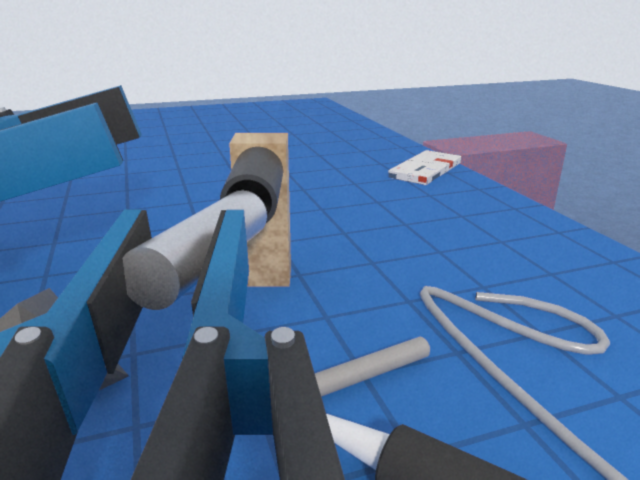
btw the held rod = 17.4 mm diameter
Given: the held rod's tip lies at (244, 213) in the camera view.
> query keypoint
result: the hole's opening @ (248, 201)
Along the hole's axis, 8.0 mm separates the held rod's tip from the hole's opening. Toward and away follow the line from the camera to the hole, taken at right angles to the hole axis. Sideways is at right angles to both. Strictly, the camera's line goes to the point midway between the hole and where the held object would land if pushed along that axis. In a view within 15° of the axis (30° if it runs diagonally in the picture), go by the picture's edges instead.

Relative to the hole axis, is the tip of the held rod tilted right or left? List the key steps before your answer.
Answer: Tip at (244, 213)
50 mm back along its center line: (175, 260)
If it were straight, that would be at (222, 281)
The difference has a component of 50.9 px left
At about 3.63 px/mm, that's 50.9 / 3.63 = 14.0 mm
Its tail end leans asin(14.0 / 50) = 16° that way, so its tip points right
Final answer: right
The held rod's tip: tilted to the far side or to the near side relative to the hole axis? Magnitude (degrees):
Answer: 1° to the far side
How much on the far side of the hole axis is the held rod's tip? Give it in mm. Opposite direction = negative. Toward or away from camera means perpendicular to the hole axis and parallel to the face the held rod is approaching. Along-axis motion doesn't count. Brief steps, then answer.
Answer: Tip at (244, 213), hole at (248, 201)
Gap along the axis ≈ 8.0 mm
Pushed straight in, it lands at (247, 205)
Its miss has a component of 4.2 px to the far side
Scale that way ≈ 2.43 px/mm
Offset = 4.2 / 2.43 = 1.7 mm
Final answer: 1.7
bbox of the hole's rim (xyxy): [225, 179, 271, 223]
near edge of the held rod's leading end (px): (251, 192)
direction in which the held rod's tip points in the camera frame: [0.26, -0.31, 0.91]
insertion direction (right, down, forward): [0.00, -0.43, 0.90]
